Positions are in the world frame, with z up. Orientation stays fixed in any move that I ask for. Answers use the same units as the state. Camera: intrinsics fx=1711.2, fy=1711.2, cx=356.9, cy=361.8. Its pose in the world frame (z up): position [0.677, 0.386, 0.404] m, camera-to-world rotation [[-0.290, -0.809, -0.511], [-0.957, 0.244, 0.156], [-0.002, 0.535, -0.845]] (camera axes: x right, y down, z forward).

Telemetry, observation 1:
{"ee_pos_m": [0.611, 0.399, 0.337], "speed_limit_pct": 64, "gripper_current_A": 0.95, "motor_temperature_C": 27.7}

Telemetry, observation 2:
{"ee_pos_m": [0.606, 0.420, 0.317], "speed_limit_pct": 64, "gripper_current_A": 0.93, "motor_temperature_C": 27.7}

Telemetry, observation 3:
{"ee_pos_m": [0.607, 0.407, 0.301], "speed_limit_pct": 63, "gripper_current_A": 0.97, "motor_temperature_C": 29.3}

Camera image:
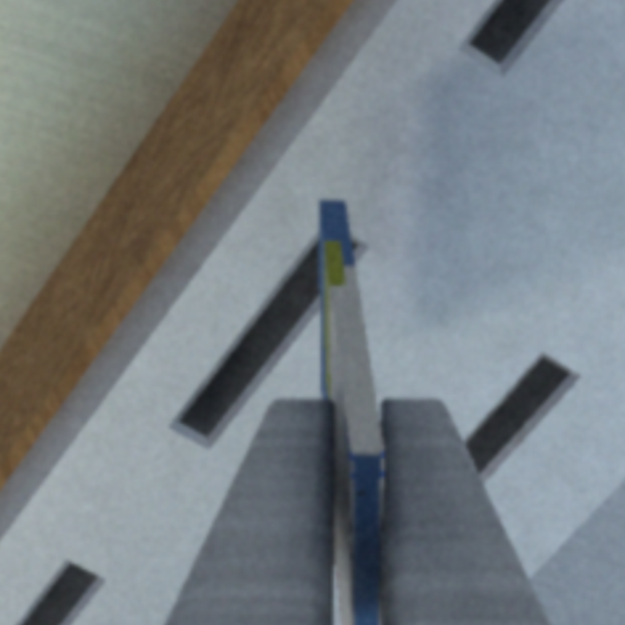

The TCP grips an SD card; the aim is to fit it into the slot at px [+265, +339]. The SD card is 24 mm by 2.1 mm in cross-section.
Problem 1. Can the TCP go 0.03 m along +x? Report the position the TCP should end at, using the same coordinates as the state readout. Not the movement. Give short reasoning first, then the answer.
Now at [0.607, 0.407, 0.301]
Move by [0.030, 0.000, 0.000]
x: 0.607 + 0.030 = 0.637
y: 0.407 + 0.000 = 0.407
z: 0.301 + 0.000 = 0.301
Final answer: [0.637, 0.407, 0.301]
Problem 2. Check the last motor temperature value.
29.3 C
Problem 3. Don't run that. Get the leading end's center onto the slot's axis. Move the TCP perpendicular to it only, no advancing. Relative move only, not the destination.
[-0.006, 0.008, 0.000]
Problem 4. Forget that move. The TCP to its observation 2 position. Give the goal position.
[0.606, 0.420, 0.317]
